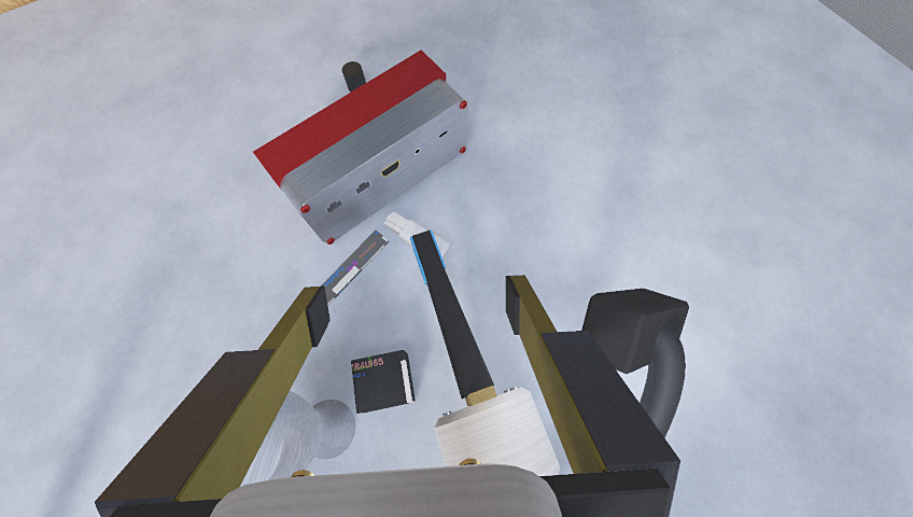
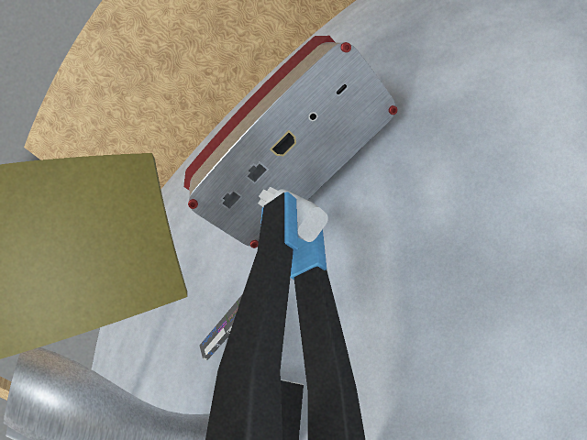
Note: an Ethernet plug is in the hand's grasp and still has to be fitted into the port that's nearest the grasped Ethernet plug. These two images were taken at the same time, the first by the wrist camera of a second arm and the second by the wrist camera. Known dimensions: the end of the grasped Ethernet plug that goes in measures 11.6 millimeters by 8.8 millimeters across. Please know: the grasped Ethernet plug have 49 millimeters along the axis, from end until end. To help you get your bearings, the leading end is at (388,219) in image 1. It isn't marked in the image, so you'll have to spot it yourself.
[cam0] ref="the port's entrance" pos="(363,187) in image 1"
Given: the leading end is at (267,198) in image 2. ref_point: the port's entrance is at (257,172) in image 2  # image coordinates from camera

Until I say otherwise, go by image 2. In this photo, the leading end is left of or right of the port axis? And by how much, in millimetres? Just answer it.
Right, 0.3 mm
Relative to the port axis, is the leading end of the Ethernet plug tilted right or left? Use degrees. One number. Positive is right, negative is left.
-16
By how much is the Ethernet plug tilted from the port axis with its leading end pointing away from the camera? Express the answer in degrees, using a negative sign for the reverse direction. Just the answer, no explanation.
8
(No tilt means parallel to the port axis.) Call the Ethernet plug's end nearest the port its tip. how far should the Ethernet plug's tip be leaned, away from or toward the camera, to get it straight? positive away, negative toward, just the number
-8°
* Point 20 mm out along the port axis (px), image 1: (378,205)
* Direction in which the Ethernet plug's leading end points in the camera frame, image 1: [-0.84, -0.50, 0.20]
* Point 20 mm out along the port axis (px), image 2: (262,186)
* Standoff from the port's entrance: 33.9 mm
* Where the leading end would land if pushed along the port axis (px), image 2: (257,173)
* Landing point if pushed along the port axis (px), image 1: (363,188)
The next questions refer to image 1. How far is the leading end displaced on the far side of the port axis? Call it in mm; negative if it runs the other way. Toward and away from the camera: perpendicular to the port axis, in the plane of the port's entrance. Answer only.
0.9
